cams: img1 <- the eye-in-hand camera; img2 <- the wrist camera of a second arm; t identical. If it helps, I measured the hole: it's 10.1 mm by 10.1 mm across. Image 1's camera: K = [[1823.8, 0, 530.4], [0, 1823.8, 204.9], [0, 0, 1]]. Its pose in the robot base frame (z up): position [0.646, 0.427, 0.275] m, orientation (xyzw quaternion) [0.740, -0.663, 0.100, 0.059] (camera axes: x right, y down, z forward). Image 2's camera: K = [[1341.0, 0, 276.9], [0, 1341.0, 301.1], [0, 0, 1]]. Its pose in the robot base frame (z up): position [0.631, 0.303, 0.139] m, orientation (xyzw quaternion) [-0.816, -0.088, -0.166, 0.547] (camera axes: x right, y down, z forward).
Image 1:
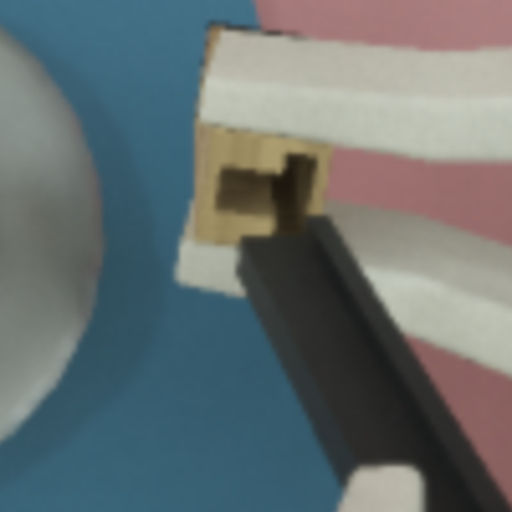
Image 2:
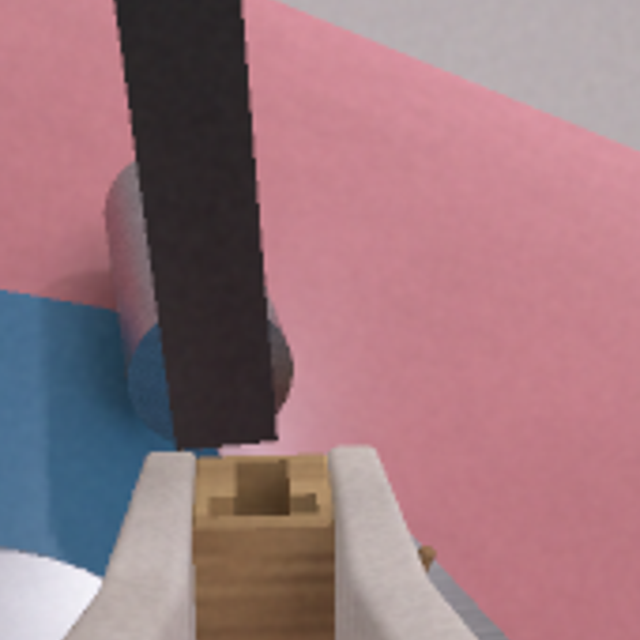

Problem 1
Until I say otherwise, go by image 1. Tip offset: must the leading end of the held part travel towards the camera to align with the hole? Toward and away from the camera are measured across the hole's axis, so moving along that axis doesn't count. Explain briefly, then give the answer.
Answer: Image 1: tip at (279, 253), hole at (264, 194)
Image 2: tip at (224, 417), hole at (262, 487)
Let g be the gap along the axis, d the offset away from image 1's camera, and s the offset to the right in image 1
s ≈ 0.9 mm
In image 1 it looks 6.2 mm out along the axis: 0.33 g + 0.94 d - 0.01 s = 6.2
In image 2 it looks 6.4 mm out along the axis: 0.86 g - 0.13 d - 0.49 s = 6.4
Solving: g = 8.5 mm, d = 3.6 mm
Answer: Yes

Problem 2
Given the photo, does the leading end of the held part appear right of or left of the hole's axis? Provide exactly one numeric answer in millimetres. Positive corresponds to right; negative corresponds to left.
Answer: +0.9

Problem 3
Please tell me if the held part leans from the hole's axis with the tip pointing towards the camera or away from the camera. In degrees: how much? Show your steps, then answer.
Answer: Tip at (279, 253)
30 mm back along its center line: (359, 397)
If it were straight, that would be at (294, 377)
The difference has a component of 30.7 px away from the camera
At about 10.27 px/mm, that's 30.7 / 10.27 = 3.0 mm
Its back end leans asin(3.0 / 30) = 6° that way, so its tip points towards the camera
Answer: Towards, 6°

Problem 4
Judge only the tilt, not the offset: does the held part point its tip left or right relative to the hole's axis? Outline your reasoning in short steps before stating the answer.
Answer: Tip at (279, 253)
30 mm back along its center line: (359, 397)
If it were straight, that would be at (294, 377)
The difference has a component of 62.5 px right
At about 11.43 px/mm, that's 62.5 / 11.43 = 5.5 mm
Its back end leans asin(5.5 / 30) = 11° that way, so its tip points left
Answer: Left

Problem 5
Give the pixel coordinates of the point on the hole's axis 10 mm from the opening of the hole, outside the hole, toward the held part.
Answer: (267, 227)

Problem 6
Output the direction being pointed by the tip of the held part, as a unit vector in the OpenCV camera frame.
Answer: [-0.35, -0.40, 0.85]

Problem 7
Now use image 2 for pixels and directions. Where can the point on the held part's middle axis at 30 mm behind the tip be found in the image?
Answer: (192, 118)

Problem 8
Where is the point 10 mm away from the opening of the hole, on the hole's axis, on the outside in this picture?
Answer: (259, 391)

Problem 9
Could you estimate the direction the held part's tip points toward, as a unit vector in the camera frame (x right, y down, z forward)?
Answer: [0.06, 0.82, 0.56]

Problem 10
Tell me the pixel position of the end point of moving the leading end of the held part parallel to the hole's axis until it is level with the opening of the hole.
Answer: (227, 497)

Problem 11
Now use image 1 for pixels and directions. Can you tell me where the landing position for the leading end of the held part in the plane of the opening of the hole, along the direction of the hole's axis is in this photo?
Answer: (276, 224)
